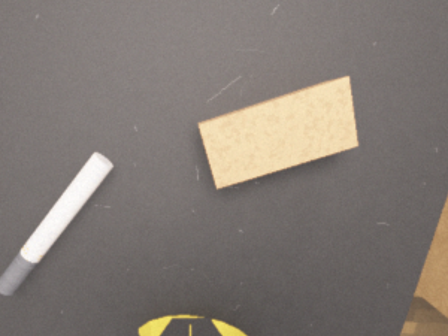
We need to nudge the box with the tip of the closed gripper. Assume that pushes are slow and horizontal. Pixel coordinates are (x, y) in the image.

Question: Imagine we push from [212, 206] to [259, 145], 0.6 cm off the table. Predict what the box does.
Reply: It slides, and turns clockwise by about 20° (seen from above).
